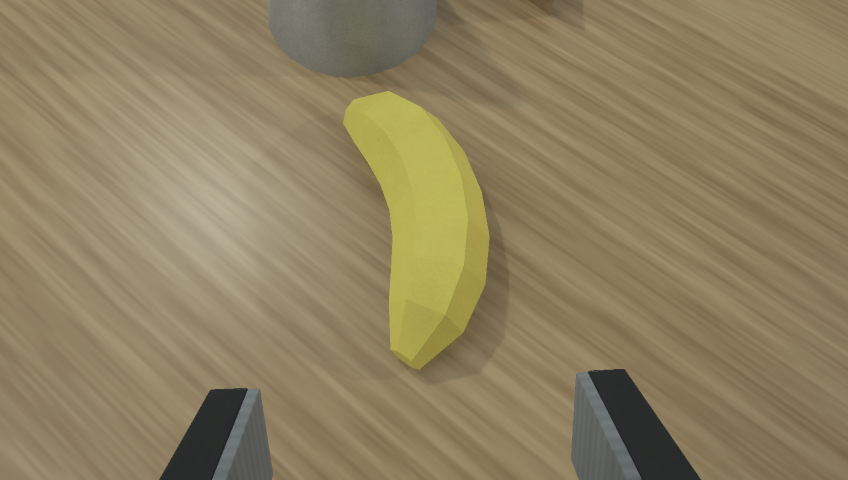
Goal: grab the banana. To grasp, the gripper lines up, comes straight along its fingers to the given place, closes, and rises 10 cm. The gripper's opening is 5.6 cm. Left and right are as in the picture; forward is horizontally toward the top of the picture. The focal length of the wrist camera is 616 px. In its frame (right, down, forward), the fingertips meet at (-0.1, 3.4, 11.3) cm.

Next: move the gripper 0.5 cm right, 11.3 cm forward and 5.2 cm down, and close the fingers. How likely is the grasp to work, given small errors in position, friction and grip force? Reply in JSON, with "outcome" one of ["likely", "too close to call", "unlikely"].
{"outcome": "unlikely"}

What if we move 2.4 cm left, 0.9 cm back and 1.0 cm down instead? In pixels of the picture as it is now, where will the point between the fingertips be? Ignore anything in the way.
(295, 479)

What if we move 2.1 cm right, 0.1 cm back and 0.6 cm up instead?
(543, 424)

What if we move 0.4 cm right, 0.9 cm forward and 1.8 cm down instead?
(439, 393)
